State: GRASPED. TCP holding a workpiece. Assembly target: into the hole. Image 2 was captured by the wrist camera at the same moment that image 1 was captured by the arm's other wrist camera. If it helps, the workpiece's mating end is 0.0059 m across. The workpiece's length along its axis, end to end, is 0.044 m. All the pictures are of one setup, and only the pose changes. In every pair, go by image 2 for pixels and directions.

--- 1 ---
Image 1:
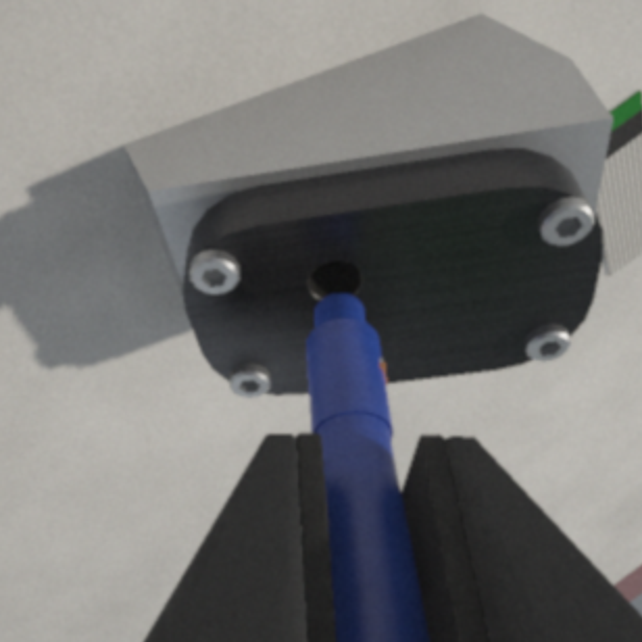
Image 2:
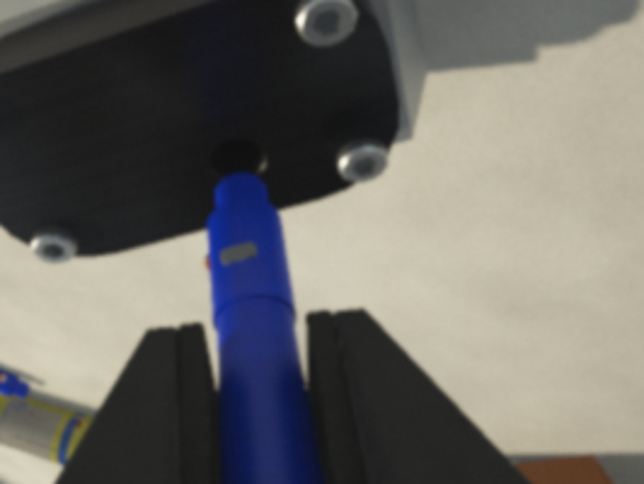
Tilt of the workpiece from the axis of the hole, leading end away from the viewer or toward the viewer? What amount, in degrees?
0°
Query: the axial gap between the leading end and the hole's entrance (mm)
5.1 mm

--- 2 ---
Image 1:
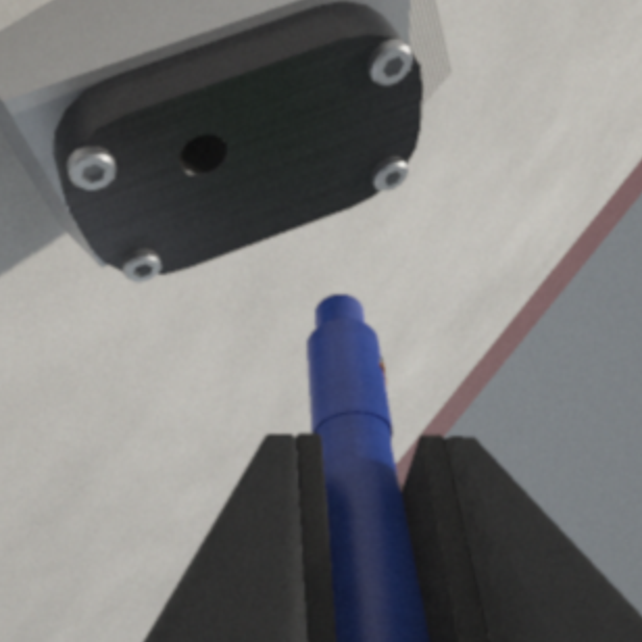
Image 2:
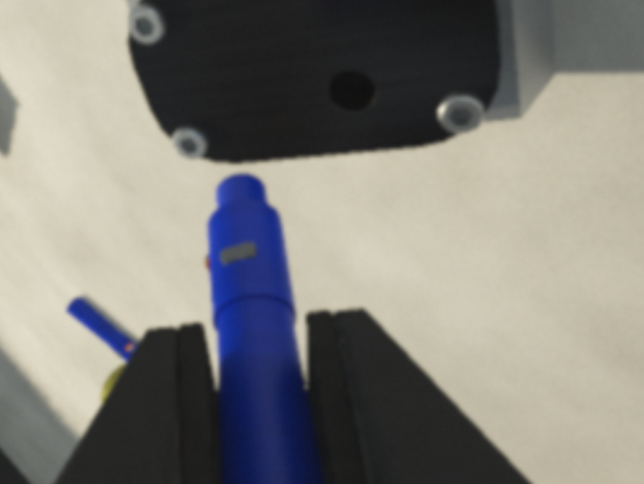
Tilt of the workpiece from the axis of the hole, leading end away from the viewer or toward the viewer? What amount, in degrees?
Toward, 2°
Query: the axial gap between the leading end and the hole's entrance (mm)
28.5 mm

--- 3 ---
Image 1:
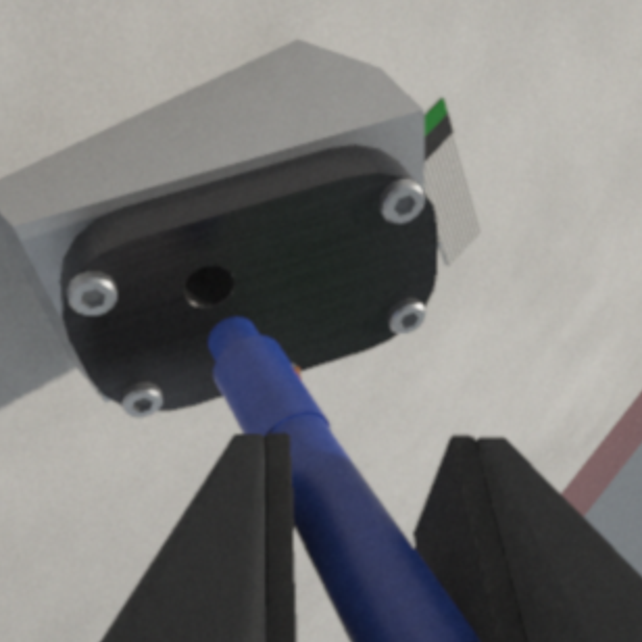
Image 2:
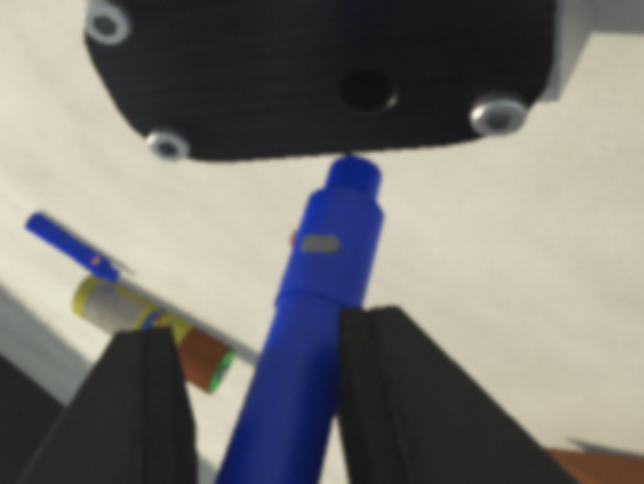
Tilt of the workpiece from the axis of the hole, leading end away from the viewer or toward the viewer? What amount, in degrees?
Toward, 2°
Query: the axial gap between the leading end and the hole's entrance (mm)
11.6 mm

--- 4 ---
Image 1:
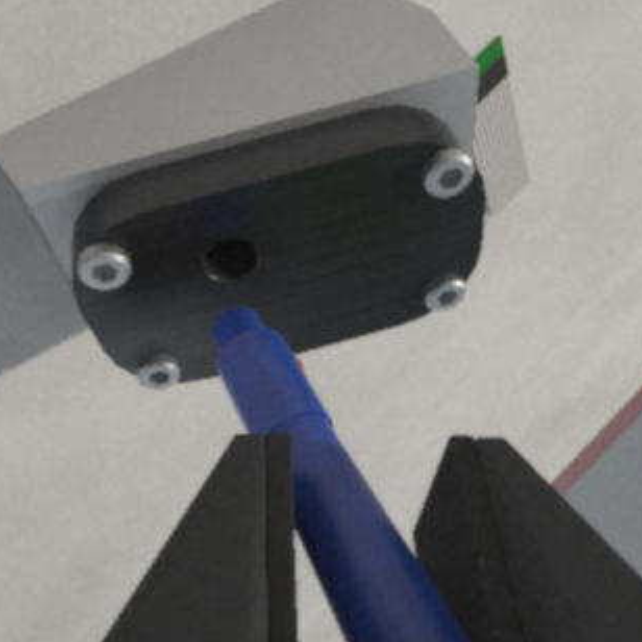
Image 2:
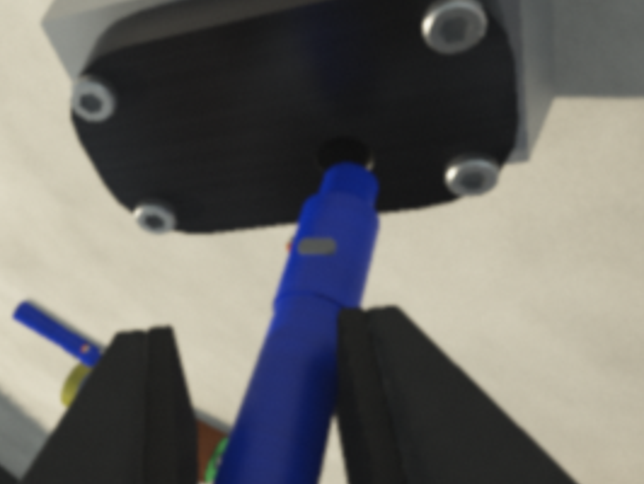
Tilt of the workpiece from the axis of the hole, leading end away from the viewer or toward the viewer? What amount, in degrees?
Toward, 5°
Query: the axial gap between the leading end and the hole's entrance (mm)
7.7 mm

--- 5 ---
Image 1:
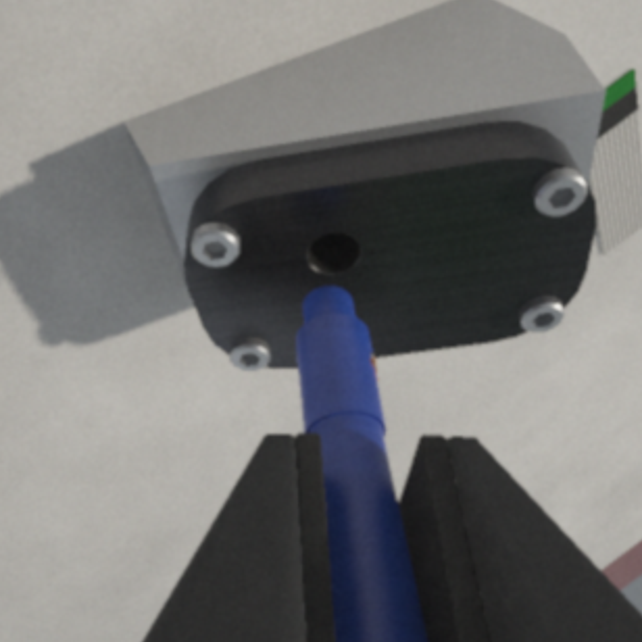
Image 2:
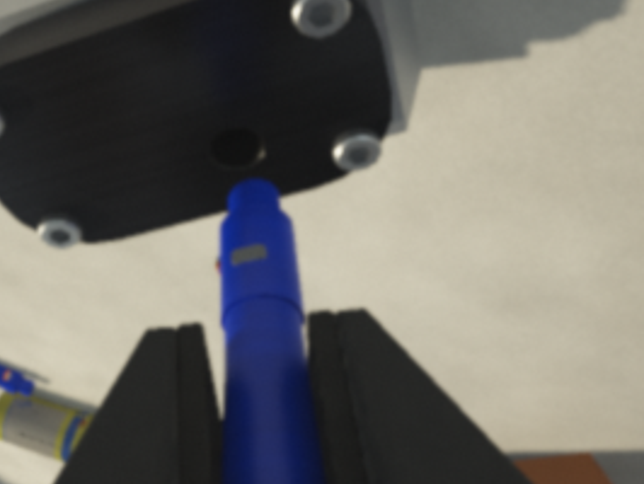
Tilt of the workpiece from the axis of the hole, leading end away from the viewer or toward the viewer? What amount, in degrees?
Away, 2°
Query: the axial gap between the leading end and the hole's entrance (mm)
8.9 mm

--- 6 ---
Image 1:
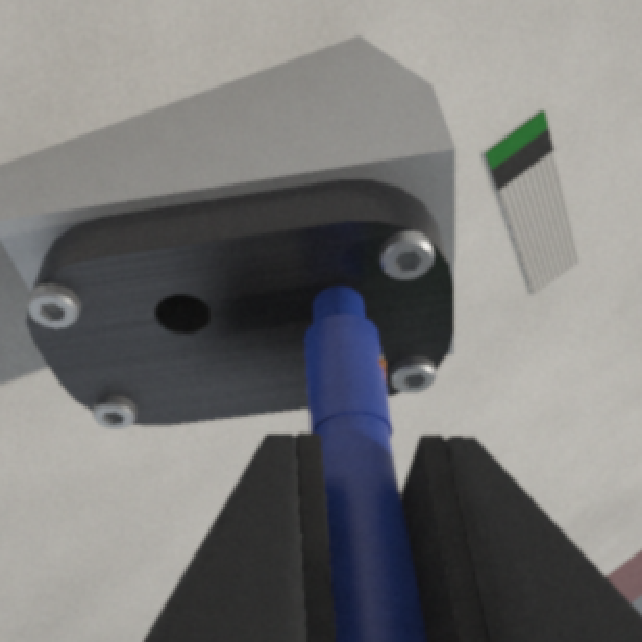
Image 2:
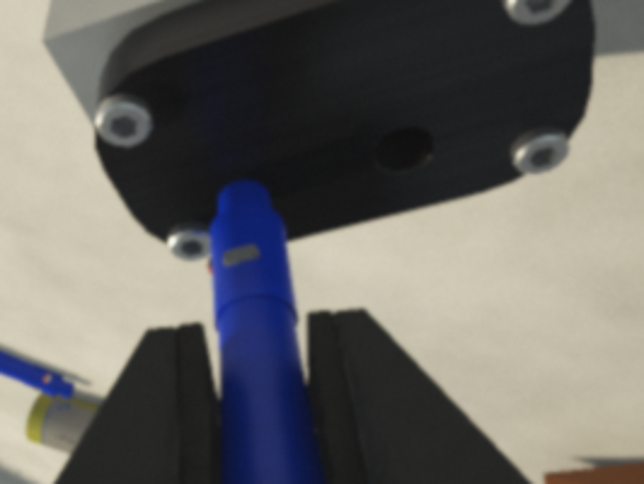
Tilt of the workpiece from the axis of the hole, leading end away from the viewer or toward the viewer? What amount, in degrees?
Away, 3°
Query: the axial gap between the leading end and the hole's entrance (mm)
1.1 mm
